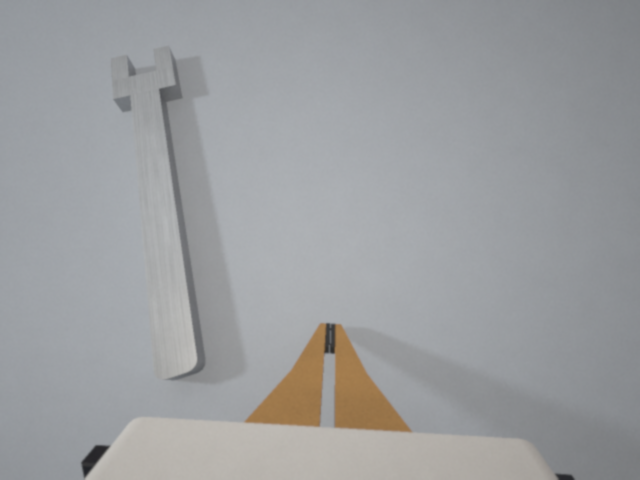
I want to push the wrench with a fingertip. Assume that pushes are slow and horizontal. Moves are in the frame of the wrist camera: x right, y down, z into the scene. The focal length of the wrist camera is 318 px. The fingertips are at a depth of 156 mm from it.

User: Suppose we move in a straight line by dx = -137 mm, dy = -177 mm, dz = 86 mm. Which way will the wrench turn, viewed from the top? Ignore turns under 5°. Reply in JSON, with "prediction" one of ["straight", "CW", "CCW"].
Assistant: {"prediction": "CCW"}

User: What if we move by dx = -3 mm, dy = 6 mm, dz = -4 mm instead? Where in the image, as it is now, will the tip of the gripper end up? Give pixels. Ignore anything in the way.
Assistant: (324, 341)
